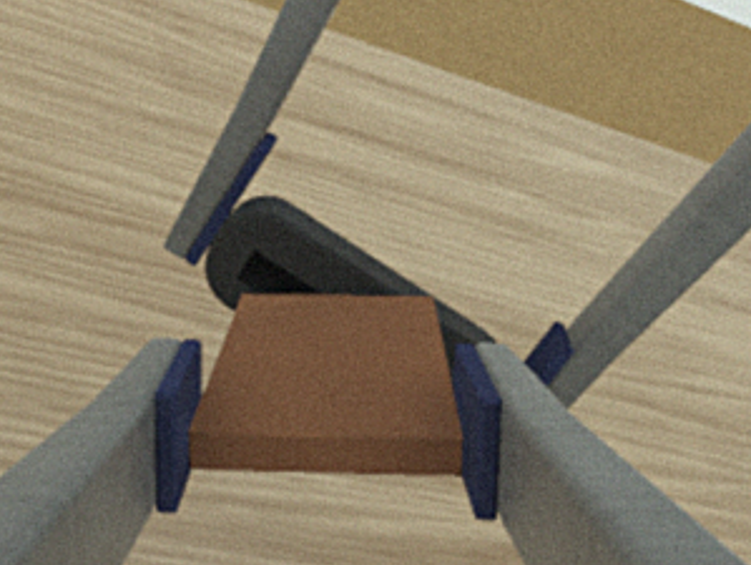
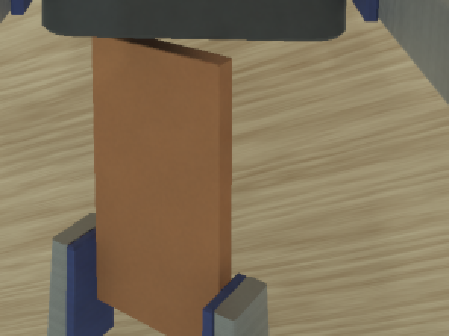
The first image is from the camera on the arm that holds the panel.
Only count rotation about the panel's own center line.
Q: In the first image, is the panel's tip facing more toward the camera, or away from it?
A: away

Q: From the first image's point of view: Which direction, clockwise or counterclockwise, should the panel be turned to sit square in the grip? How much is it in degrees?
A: 1° clockwise

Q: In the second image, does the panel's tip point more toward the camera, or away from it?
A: toward
